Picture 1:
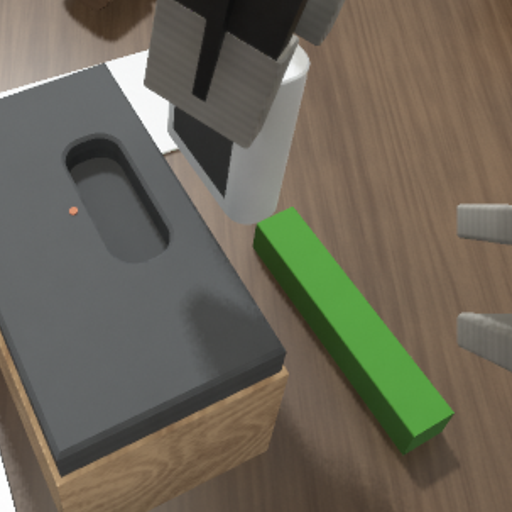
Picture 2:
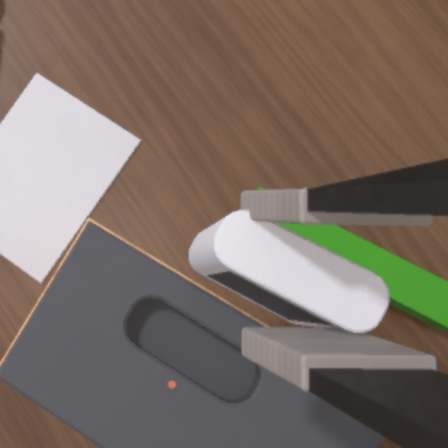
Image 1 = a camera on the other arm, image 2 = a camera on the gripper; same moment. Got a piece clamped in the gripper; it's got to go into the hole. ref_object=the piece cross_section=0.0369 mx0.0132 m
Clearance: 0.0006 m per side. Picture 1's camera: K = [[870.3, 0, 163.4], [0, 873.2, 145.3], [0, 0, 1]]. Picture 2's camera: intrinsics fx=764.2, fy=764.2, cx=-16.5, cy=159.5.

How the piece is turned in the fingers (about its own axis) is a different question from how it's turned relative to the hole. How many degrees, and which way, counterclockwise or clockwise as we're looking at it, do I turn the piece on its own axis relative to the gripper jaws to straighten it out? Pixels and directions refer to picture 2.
28 degrees counterclockwise
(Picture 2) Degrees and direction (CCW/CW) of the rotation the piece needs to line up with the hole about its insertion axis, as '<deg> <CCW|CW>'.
3 CW
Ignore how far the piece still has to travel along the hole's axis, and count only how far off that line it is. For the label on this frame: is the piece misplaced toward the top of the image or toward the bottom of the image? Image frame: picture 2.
Top
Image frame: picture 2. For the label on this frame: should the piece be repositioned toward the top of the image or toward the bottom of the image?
Bottom
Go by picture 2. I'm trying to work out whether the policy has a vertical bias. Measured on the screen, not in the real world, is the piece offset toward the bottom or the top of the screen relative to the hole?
Top
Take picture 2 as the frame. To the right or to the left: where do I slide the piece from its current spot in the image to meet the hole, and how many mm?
To the left, 17.2 mm
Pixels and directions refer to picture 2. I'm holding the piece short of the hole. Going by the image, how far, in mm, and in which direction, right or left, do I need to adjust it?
17.2 mm, left
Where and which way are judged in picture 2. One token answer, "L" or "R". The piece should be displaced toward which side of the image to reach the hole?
L
